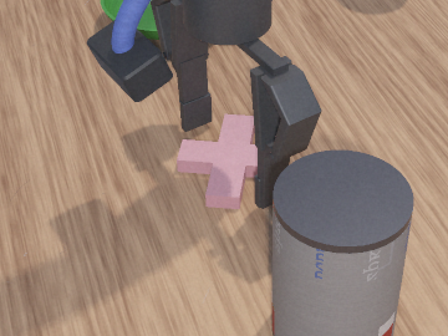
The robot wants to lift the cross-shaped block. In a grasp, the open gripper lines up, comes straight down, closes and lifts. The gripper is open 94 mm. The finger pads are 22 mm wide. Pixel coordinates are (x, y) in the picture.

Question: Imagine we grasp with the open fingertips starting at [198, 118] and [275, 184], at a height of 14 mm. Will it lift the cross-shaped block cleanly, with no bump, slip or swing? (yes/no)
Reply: no
